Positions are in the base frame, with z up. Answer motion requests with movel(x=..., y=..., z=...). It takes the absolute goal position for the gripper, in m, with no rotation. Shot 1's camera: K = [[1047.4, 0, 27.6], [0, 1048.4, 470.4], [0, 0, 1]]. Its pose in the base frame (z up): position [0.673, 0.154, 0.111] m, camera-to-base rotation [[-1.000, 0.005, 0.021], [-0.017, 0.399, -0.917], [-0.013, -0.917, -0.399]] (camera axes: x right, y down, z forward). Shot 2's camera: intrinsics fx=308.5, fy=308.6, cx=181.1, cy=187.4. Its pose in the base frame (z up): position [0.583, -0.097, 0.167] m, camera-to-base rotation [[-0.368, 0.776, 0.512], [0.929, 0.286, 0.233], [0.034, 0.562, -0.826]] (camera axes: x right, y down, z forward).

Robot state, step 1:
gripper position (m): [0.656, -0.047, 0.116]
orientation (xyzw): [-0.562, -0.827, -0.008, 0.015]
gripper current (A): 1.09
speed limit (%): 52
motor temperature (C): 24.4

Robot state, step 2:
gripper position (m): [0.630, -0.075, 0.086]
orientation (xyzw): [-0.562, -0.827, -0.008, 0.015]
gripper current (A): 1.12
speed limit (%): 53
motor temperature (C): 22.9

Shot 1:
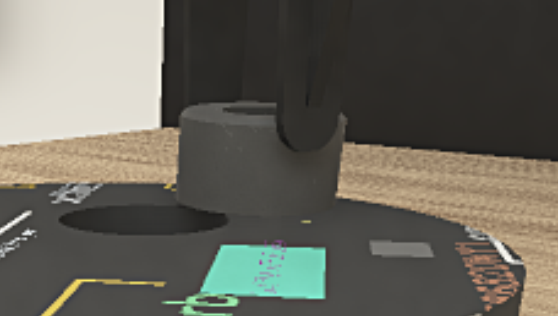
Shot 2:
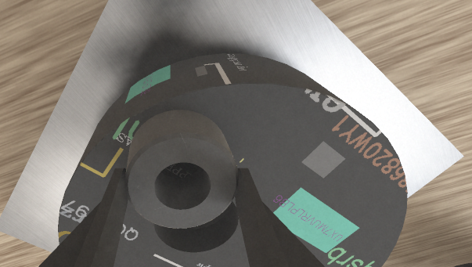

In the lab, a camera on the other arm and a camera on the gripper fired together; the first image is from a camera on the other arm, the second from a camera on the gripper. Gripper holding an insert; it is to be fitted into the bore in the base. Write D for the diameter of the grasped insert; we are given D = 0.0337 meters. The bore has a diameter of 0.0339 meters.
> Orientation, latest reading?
[-0.562, -0.827, -0.008, 0.015]

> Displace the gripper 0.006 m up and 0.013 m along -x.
movel(x=0.617, y=-0.075, z=0.092)

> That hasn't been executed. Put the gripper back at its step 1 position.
movel(x=0.656, y=-0.047, z=0.116)
